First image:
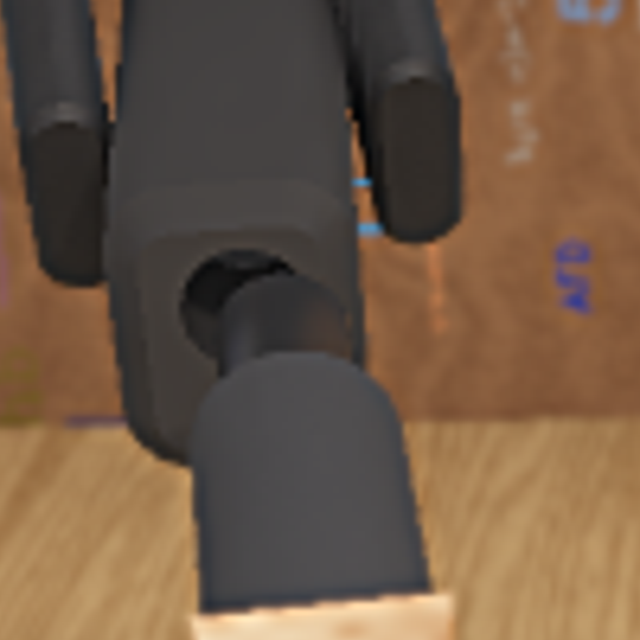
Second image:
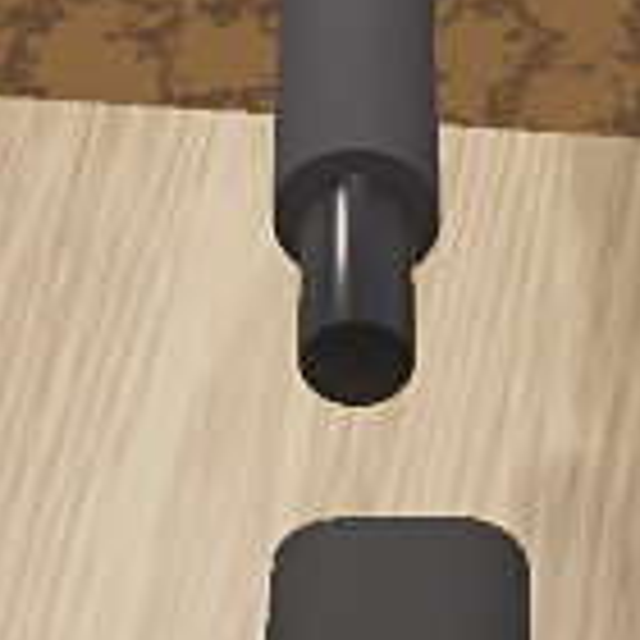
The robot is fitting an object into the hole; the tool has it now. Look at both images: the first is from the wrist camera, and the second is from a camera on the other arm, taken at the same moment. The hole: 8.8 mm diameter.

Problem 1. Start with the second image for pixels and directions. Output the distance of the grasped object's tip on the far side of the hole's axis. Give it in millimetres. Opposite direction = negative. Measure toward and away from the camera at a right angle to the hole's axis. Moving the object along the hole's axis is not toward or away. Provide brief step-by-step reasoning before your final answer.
The second image: tip at (356, 364), hole at (394, 577)
The first image: tip at (282, 332), hole at (245, 309)
Let g be the gap along the axis, d the offset away from the second image's camera, and s the offset to the right in the second image
s ≈ -3.4 mm
In the second image it looks 14.9 mm out along the axis: 0.72 g - 0.69 d - 0.01 s = 14.9
In the first image it looks 1.5 mm out along the axis: 0.43 g + 0.89 d + 0.17 s = 1.5
Solving: g = 15.6 mm, d = -5.2 mm
Final answer: -5.2
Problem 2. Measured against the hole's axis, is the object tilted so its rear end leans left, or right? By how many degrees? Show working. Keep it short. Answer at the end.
Tip at (356, 364)
30 mm back along its center line: (356, 108)
If it were straight, that would be at (373, 111)
The difference has a component of 16.3 px left
At about 12.68 px/mm, that's 16.3 / 12.68 = 1.3 mm
Its rear end leans asin(1.3 / 30) = 2° that way, so its tip points right
Final answer: 2 deg left
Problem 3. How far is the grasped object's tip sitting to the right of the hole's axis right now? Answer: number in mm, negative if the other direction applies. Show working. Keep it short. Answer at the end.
Tip at (356, 364), hole at (394, 577)
Gap along the axis ≈ 15.7 mm
Pushed straight in, it lands at (346, 520)
Its miss has a component of 50.6 px left
Scale that way ≈ 14.74 px/mm
Offset = 50.6 / 14.74 = 3.4 mm
Final answer: -3.4
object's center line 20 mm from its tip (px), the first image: (301, 478)
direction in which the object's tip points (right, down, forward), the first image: [-0.13, -0.54, 0.83]
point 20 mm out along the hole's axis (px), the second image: (403, 382)
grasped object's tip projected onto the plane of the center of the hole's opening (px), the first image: (280, 230)
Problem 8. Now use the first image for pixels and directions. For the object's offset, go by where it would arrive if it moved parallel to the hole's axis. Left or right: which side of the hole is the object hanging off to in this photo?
right
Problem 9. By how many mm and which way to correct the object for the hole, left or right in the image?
2.4 mm left
